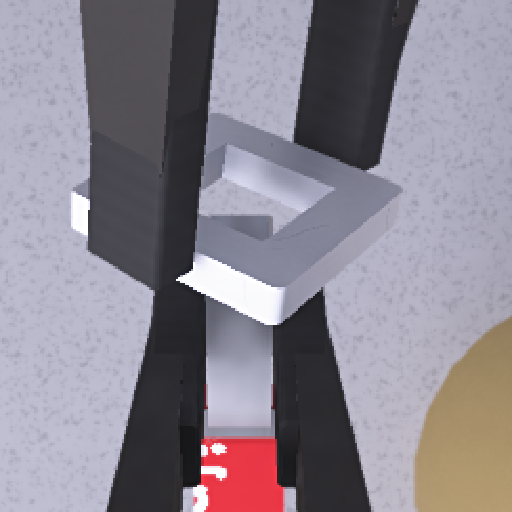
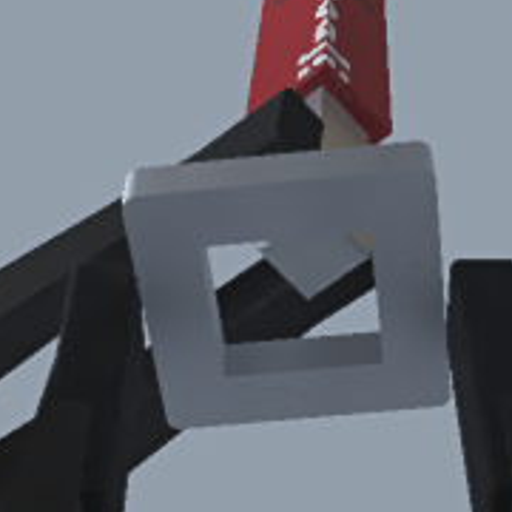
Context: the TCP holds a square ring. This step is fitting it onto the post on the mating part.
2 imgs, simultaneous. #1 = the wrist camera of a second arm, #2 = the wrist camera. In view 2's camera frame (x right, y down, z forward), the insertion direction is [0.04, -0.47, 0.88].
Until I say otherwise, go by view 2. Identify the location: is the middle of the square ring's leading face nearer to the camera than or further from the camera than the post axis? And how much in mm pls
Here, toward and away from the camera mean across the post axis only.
further, 1.7 mm

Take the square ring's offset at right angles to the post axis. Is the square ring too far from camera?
Yes

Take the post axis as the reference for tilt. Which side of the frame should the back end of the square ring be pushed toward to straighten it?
Left

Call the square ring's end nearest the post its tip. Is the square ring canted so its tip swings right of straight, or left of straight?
Left

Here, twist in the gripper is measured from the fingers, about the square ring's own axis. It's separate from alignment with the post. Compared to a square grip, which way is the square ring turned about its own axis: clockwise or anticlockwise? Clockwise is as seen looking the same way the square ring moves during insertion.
anticlockwise

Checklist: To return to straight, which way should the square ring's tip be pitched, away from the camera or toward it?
The tip should be pitched 6° away from the camera.

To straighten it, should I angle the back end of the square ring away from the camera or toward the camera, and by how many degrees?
Toward the camera, 6 degrees

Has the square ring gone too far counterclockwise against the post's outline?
No
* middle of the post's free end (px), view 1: (239, 229)
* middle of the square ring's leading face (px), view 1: (238, 224)
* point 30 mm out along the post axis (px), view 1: (239, 8)
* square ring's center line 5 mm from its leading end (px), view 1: (242, 191)
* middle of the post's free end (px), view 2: (312, 252)
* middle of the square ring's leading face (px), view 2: (293, 275)
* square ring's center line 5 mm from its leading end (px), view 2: (293, 305)
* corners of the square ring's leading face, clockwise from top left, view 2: (124, 168), (430, 137), (446, 373), (172, 397)
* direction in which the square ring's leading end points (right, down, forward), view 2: [0.00, -0.56, 0.83]
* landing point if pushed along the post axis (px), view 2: (294, 265)
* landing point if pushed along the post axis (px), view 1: (238, 239)

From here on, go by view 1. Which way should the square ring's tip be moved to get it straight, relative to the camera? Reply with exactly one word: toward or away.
toward

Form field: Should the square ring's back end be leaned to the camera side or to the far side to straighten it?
The back end should be leaned 2° to the far side.

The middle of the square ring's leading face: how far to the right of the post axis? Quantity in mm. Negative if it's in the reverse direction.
-0.1
